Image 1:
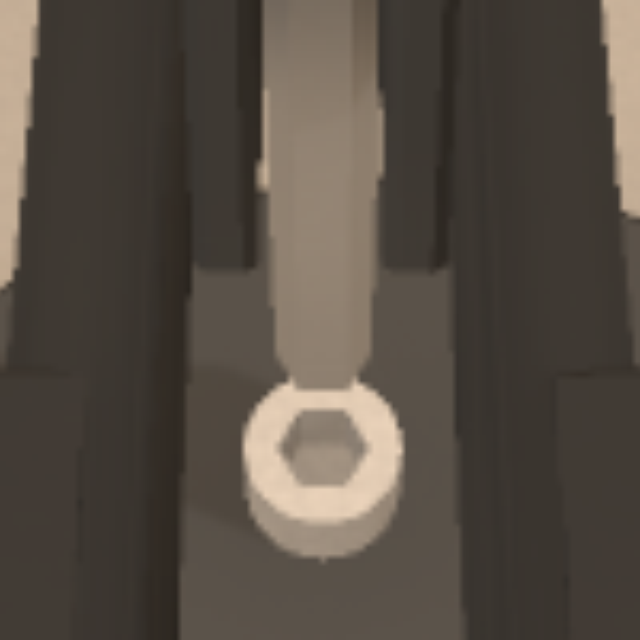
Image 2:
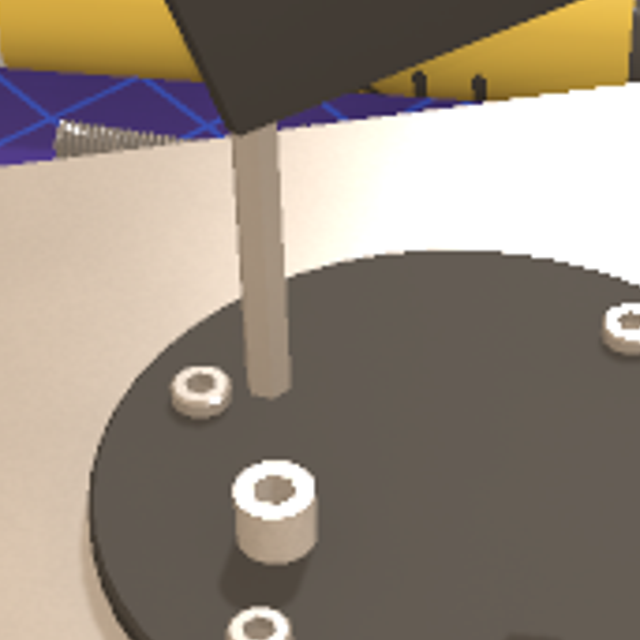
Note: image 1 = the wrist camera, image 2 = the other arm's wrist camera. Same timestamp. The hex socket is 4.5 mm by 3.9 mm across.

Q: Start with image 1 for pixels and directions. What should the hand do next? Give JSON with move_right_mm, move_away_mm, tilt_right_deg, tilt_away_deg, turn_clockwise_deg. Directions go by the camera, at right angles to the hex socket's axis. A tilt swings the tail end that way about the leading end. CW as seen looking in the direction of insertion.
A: {"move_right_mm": 0.0, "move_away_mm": 0.1, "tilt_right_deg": 0, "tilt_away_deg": 0, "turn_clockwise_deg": 0}
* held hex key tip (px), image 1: [323, 355]
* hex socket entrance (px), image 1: [323, 448]
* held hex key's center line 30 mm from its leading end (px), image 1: [321, 62]
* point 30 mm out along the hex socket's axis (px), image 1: [323, 205]
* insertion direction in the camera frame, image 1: [-0.02, 0.53, 0.85]
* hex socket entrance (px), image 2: [274, 489]
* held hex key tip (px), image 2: [268, 385]
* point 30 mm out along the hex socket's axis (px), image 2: [259, 239]
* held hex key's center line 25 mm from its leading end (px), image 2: [255, 163]
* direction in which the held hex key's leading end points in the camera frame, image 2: [-0.01, 0.68, 0.73]
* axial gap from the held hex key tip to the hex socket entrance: 13 mm
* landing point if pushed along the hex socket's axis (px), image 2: [275, 489]
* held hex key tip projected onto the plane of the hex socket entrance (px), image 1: [323, 449]

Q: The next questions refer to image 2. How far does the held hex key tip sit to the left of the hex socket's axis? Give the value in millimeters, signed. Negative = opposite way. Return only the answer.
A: 0

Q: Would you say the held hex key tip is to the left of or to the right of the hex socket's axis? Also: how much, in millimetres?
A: 0 mm
